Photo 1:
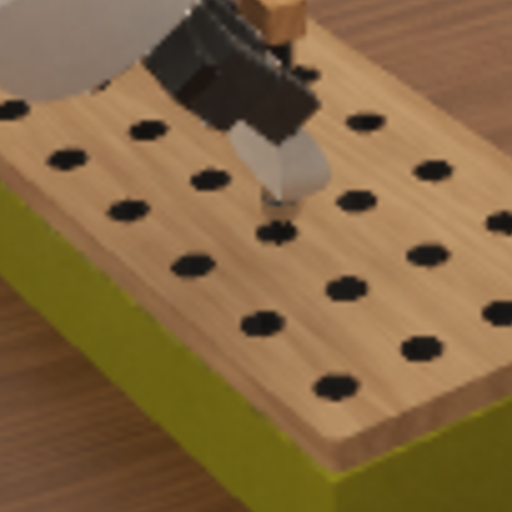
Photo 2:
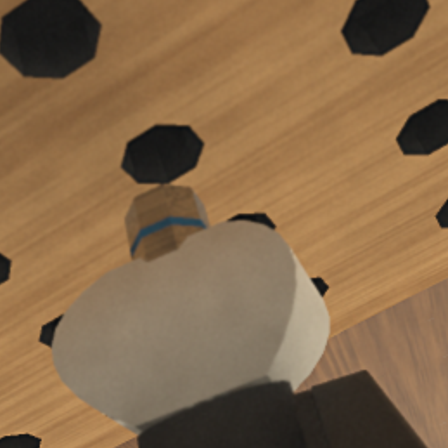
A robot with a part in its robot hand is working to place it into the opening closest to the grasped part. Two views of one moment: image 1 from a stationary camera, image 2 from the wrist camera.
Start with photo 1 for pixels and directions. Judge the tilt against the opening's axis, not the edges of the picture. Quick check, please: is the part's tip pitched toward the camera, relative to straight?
No
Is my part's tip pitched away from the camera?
Yes.
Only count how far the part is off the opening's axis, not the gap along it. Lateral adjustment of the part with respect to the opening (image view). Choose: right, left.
Left
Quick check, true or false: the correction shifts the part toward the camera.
False
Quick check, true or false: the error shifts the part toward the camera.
True
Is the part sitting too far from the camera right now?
No
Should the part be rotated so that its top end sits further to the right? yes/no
no
